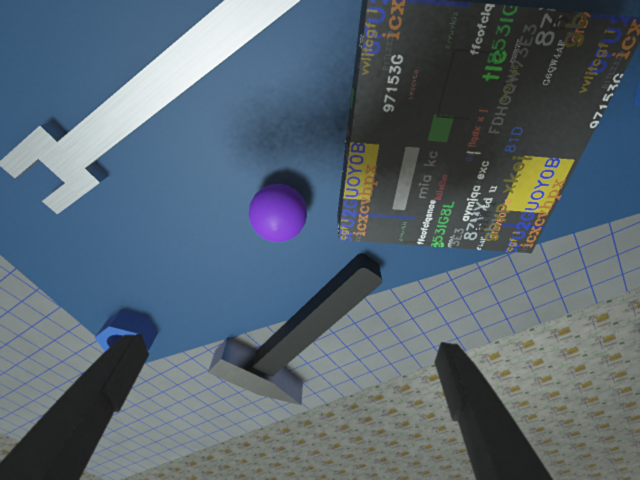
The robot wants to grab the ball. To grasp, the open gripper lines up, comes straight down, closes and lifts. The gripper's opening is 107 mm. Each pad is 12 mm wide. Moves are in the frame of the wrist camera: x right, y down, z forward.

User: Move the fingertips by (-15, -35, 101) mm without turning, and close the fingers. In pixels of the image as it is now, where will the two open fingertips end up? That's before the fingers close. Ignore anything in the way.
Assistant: (201, 245) and (362, 249)

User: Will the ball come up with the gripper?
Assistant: No
